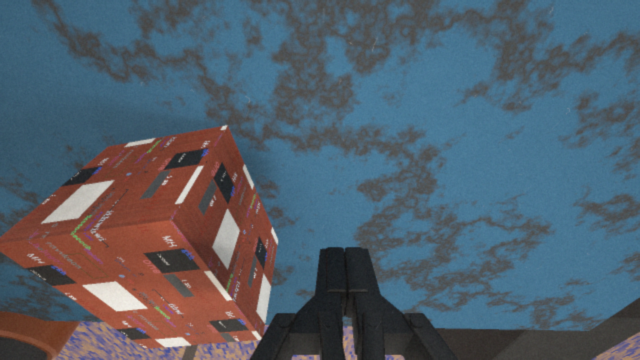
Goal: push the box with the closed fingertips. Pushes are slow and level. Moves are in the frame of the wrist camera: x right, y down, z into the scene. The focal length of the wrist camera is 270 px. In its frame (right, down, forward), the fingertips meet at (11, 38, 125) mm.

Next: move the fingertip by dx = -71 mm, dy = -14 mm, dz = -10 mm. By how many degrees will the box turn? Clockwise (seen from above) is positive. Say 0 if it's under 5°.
-22
